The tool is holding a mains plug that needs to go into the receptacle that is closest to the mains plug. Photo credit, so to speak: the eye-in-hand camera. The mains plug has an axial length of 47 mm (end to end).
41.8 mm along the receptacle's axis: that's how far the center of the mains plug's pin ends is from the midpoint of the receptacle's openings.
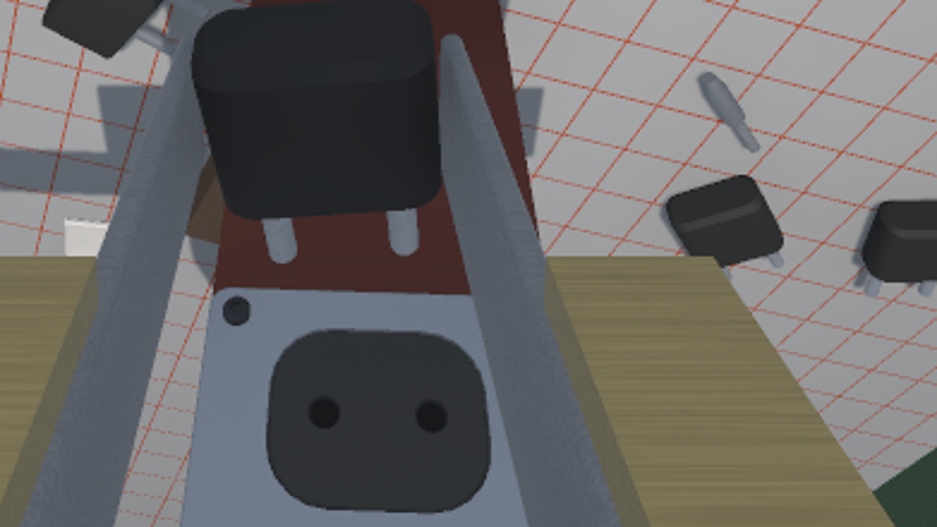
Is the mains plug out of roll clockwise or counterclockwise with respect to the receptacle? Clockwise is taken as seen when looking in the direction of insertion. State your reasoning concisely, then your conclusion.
Across its leading end, its midline runs from (270, 253) to (418, 244)
Matched to the receptacle, that would run from (270, 251) to (418, 246)
So it's rolled about 2° counterclockwise
=> Counterclockwise
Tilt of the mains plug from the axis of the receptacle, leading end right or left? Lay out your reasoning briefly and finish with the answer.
Leading end at (344, 248)
30 mm back along its center line: (323, 119)
If it were straight, that would be at (347, 119)
The difference has a component of 23.8 px left
At about 7.2 px/mm, that's 23.8 / 7.2 = 3.3 mm
Its tail end leans asin(3.3 / 30) = 6° that way, so its leading end points right
=> Right
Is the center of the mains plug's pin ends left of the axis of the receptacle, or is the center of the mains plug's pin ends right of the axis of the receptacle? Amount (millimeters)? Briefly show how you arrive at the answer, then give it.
Leading end at (344, 248), receptacle at (377, 413)
Gap along the axis ≈ 41.8 mm
Pushed straight in, it lands at (340, 386)
Its miss has a component of 38.7 px left
Scale that way ≈ 5.59 px/mm
Offset = 38.7 / 5.59 = 6.9 mm
=> 6.9 mm left
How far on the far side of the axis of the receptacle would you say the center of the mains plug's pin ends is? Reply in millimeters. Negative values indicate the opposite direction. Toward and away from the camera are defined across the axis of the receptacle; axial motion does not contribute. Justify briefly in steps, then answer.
Leading end at (344, 248), receptacle at (377, 413)
Gap along the axis ≈ 41.8 mm
Pushed straight in, it lands at (340, 386)
Its miss has a component of 24.2 px away from the camera
Scale that way ≈ 5.63 px/mm
Offset = 24.2 / 5.63 = 4.3 mm
=> +4.3
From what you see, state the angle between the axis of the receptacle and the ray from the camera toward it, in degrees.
26
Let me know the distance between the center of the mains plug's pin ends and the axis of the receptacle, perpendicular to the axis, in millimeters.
8.1
